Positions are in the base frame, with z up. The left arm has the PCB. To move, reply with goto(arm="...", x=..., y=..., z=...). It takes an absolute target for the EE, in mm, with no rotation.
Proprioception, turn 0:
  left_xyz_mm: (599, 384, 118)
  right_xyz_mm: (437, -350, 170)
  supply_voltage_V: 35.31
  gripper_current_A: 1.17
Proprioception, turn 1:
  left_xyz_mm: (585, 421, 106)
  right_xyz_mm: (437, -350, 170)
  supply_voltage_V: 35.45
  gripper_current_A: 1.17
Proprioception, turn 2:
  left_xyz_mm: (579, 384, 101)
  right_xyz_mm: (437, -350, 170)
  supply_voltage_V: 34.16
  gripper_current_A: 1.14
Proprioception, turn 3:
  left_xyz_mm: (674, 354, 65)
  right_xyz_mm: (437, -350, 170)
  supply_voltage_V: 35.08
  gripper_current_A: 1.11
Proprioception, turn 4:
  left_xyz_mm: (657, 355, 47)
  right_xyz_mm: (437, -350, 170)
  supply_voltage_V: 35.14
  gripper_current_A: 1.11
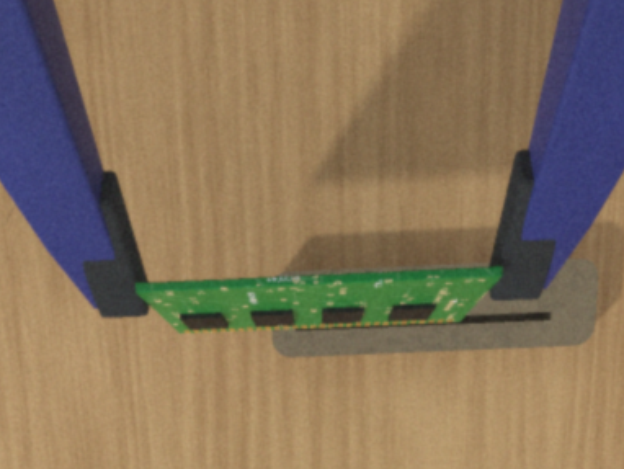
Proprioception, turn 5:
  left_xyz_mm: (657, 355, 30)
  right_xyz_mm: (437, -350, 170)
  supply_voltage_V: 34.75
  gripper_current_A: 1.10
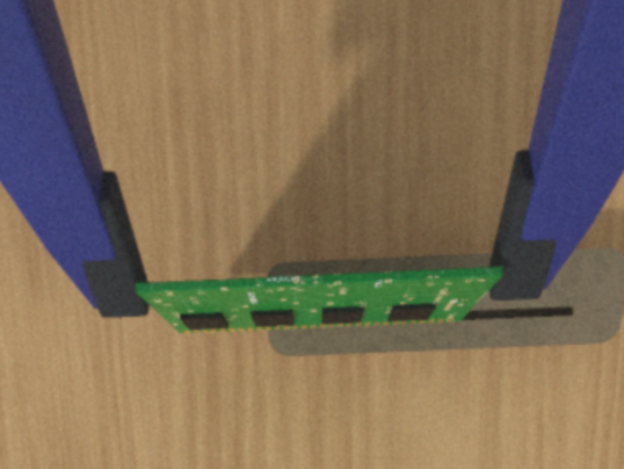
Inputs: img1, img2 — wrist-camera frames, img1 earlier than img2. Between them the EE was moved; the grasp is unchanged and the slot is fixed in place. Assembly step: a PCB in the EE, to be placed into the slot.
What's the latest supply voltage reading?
34.75 V
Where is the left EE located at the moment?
(657, 355, 30)
